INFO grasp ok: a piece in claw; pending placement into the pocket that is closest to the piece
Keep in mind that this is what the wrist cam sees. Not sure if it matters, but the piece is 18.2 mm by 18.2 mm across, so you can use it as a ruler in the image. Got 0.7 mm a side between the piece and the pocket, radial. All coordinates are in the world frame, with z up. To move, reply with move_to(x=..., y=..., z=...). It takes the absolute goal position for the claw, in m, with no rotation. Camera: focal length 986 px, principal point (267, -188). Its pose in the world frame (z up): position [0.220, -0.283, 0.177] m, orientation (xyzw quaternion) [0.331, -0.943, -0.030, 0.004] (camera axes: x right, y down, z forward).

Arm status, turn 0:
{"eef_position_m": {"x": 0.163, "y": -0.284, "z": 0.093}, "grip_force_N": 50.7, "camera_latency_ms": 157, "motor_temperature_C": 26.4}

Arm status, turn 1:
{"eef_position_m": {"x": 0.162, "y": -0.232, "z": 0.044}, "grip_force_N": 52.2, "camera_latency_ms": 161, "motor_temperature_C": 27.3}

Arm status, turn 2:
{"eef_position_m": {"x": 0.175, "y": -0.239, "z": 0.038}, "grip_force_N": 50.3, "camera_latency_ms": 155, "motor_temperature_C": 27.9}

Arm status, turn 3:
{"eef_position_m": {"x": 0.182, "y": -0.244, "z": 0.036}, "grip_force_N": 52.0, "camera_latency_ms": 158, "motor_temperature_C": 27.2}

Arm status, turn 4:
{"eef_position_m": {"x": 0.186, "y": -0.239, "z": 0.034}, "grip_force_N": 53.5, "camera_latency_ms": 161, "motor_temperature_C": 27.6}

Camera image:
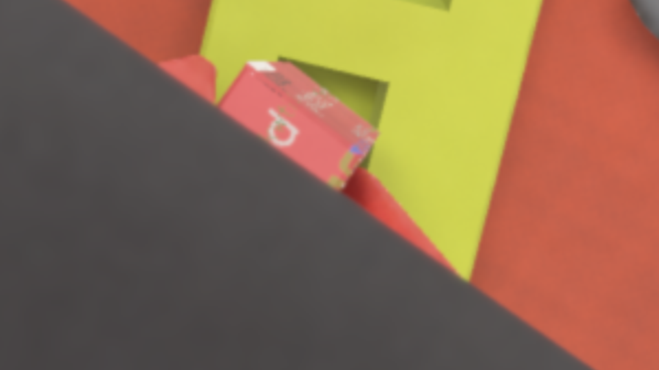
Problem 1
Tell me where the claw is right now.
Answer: {"x": 0.186, "y": -0.239, "z": 0.034}
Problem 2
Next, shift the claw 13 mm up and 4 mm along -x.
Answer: move_to(x=0.182, y=-0.239, z=0.047)
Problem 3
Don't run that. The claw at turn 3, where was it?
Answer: {"x": 0.182, "y": -0.244, "z": 0.036}
